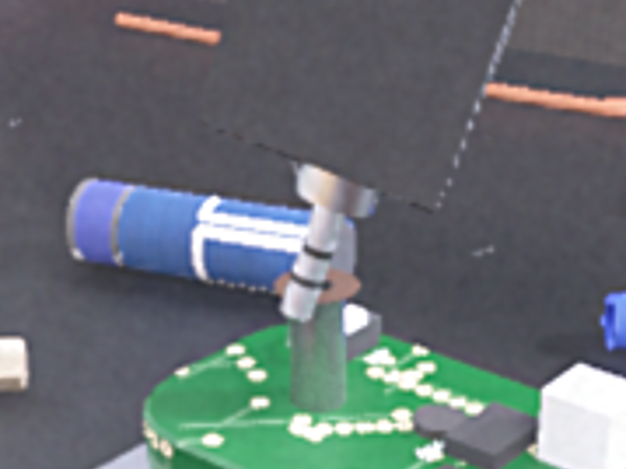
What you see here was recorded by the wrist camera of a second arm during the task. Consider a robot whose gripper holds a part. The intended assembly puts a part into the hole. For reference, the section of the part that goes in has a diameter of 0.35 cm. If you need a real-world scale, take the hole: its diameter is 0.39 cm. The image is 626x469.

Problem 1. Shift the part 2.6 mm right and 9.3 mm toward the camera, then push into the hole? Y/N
No. That move goes the wrong way. Swing the part's tail end 19° left and 3° toward the camera, pivoting on its bottom. Shift the part 2.6 mm right and 9.3 mm away from the camera. Then slide it straight in.
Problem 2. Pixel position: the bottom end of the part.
(294, 316)
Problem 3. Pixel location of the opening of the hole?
(316, 285)
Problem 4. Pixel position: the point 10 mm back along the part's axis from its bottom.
(322, 233)
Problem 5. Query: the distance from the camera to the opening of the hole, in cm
17.1 cm
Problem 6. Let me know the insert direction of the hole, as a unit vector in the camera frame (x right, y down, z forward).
[0.00, 0.84, 0.55]
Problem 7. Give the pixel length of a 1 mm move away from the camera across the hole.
3.6
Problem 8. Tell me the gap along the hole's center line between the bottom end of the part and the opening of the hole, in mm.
0.5
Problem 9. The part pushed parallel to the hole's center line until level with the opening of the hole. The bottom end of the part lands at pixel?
(294, 320)
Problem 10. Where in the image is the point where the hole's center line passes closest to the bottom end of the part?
(316, 281)
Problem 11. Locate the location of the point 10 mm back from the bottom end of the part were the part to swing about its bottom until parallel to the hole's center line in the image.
(292, 230)
